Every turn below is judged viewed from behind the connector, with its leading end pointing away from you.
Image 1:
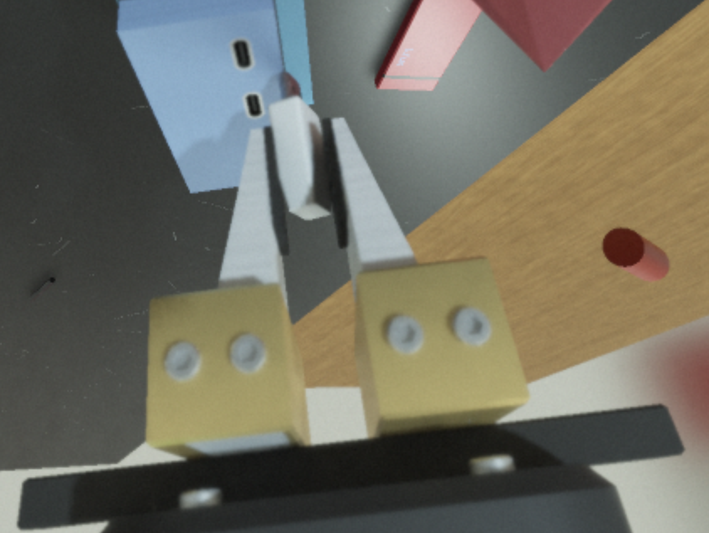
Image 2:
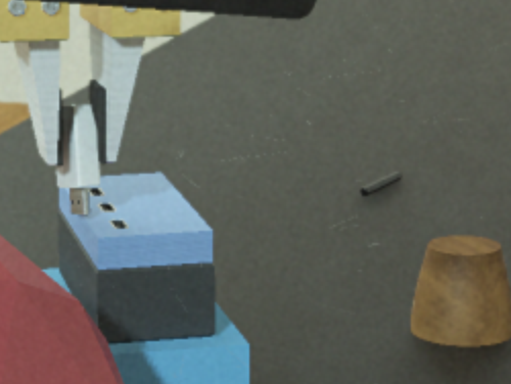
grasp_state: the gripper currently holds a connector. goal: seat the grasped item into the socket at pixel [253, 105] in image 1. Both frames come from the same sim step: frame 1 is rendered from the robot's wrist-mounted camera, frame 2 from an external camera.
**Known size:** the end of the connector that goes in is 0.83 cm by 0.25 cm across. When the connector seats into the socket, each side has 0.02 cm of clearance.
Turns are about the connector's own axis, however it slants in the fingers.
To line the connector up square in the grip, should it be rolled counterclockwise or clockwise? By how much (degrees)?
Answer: 17° clockwise

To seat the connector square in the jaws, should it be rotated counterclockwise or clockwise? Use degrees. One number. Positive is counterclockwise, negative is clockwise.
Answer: -17

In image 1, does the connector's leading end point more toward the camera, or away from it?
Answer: away
